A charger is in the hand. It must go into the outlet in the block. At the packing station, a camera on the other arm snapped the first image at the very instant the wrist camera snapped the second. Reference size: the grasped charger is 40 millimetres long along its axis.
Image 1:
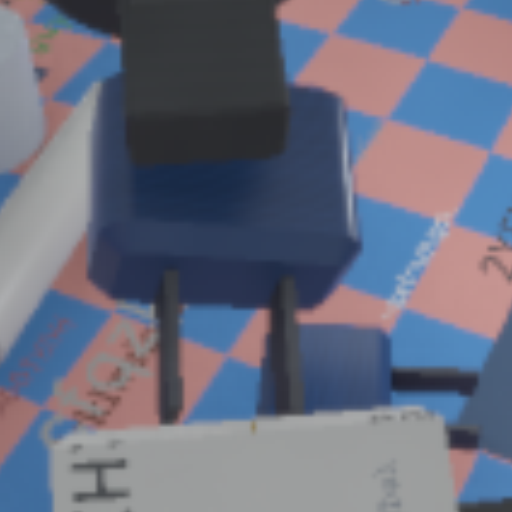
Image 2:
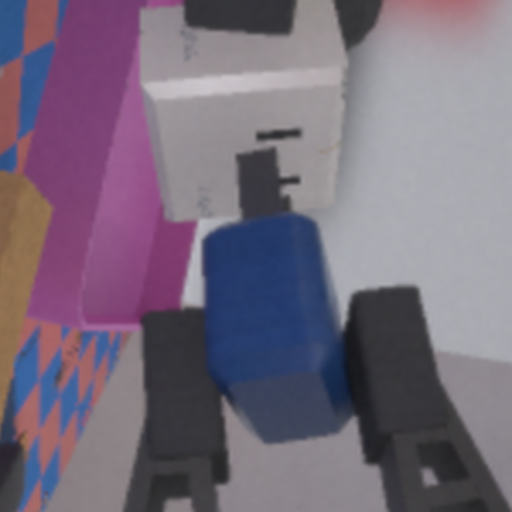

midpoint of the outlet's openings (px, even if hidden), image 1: [235, 447]
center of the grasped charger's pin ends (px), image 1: [231, 425]
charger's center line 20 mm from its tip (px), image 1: [222, 255]
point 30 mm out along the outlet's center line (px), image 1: [210, 186]
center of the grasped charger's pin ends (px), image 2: [264, 176]
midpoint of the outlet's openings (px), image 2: [279, 159]
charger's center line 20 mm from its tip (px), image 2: [275, 282]
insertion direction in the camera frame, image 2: [-0.14, -0.82, 0.55]
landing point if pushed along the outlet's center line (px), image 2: [262, 160]
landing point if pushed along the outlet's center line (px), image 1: [234, 455]
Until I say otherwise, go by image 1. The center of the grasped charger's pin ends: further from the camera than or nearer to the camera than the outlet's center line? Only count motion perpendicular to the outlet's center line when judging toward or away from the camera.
further
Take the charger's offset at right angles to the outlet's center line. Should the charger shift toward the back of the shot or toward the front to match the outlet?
Toward the front
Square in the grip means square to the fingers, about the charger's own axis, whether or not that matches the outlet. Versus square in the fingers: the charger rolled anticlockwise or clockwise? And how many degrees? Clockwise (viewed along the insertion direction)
11° anticlockwise
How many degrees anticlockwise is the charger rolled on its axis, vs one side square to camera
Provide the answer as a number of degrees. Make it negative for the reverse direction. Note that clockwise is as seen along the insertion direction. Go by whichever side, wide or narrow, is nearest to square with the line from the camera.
14
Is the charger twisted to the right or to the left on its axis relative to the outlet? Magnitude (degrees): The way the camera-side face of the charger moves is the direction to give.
11° right
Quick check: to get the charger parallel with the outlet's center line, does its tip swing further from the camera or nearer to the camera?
further
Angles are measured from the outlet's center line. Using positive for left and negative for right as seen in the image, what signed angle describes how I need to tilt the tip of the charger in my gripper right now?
-2°
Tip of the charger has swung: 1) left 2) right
1
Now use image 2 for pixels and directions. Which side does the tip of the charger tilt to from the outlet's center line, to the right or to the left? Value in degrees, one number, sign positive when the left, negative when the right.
-2
